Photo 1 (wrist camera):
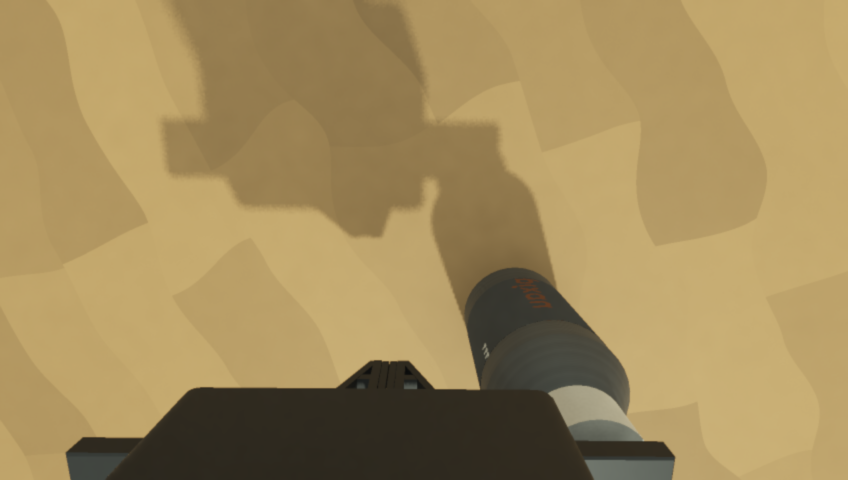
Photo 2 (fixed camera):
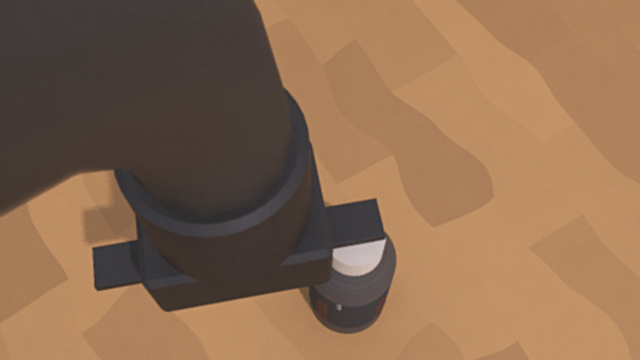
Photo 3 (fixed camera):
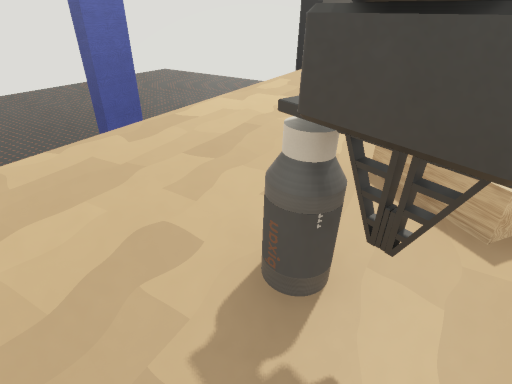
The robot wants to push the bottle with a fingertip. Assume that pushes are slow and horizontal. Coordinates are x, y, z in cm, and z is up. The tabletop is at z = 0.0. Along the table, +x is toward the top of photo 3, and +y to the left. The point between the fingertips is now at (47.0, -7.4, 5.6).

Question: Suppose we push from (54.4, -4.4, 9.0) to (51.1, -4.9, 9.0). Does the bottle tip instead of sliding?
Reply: Yes
